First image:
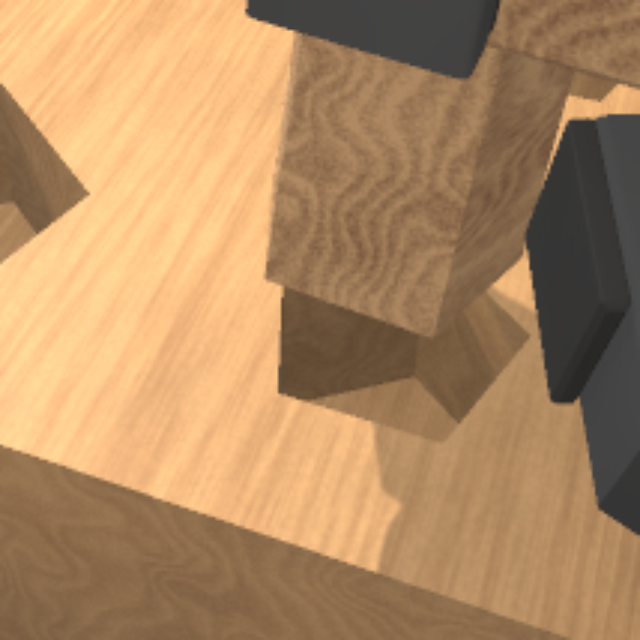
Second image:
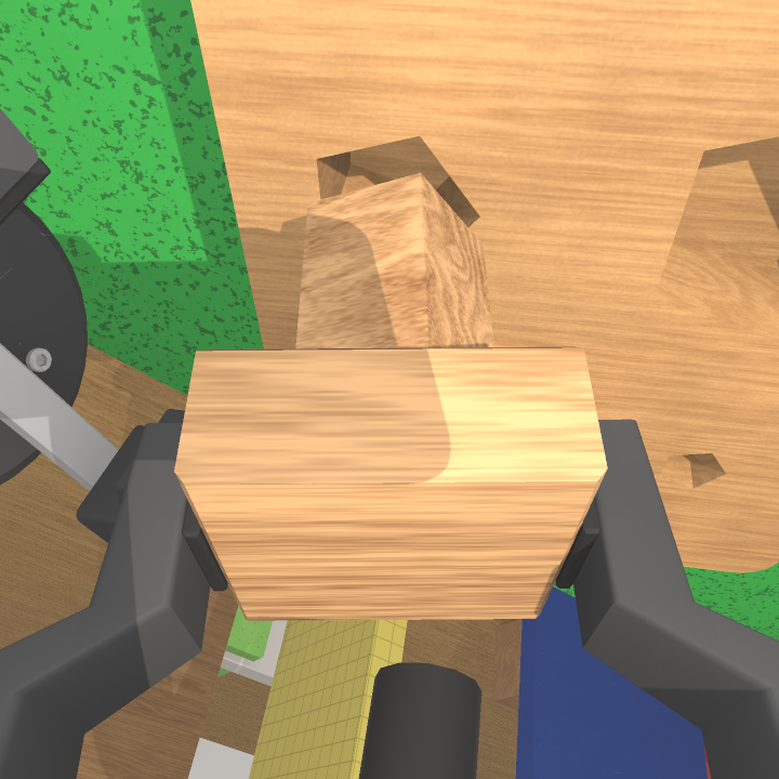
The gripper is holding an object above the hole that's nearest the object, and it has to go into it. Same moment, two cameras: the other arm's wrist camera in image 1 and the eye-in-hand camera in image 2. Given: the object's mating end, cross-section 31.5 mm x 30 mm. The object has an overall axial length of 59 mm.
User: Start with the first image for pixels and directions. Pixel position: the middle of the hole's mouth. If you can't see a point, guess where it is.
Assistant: (391, 330)

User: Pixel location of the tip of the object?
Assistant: (381, 239)

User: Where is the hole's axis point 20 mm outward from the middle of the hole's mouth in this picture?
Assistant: (400, 213)

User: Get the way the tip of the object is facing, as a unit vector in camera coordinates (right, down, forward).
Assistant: [-0.10, 0.85, 0.52]

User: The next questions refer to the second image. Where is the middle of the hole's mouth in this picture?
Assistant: (391, 209)

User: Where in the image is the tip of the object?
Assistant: (389, 245)

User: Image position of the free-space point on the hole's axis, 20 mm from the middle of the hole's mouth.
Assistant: (374, 280)

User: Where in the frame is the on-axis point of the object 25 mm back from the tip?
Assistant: (389, 357)

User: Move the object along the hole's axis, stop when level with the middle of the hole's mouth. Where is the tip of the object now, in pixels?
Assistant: (399, 199)

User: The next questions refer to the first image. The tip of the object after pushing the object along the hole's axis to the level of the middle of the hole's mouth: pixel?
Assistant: (376, 316)

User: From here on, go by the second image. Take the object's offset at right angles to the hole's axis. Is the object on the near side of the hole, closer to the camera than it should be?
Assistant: Yes

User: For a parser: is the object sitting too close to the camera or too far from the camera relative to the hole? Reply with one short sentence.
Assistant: It is too close to the camera.

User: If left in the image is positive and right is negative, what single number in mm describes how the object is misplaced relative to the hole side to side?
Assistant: -1.1 mm

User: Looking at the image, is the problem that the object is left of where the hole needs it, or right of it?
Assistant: It's right of it.

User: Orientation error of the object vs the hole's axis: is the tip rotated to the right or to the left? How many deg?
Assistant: 10° left

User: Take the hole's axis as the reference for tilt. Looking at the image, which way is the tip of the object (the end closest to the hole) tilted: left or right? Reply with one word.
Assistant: left

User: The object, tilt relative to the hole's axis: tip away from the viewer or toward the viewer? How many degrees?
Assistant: 3° toward

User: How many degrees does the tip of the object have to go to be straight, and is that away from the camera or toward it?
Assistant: 3°, away from the camera

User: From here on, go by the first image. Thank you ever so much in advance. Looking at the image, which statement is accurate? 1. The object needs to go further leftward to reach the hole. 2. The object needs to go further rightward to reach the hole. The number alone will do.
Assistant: 2

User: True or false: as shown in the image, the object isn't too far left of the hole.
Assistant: False

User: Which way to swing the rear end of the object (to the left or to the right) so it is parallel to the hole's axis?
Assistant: left
